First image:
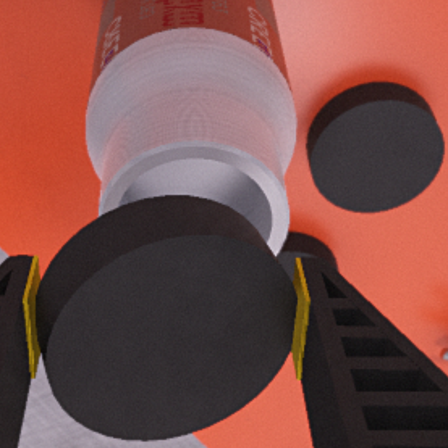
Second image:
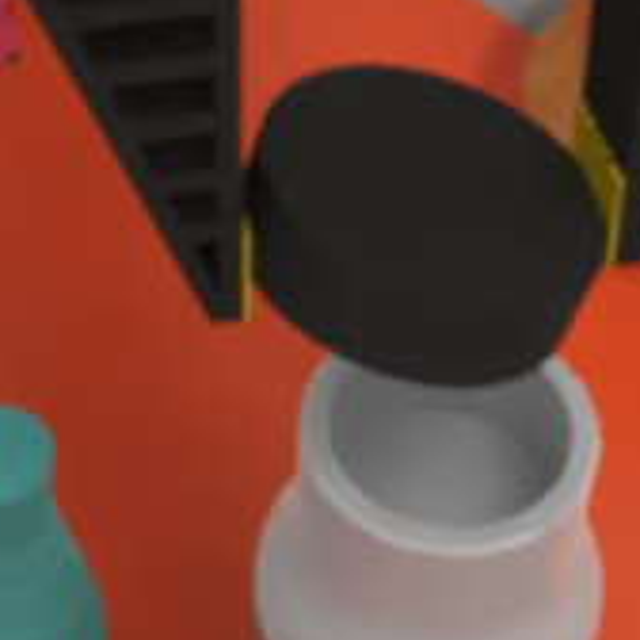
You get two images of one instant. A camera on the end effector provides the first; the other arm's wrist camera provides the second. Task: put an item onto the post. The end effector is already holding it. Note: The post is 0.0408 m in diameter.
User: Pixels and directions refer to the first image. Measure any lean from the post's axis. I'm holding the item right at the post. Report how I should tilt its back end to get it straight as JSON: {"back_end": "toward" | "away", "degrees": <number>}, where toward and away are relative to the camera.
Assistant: {"back_end": "away", "degrees": 4}

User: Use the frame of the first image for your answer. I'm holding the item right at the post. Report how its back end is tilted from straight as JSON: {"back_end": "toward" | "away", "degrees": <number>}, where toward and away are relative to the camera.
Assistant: {"back_end": "toward", "degrees": 4}

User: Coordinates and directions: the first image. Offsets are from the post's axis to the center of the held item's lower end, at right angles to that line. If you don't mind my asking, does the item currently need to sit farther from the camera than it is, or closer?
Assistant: farther

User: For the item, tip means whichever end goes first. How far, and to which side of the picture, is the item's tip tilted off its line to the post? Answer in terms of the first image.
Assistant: 16° to the left

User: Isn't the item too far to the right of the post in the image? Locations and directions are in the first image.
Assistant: No
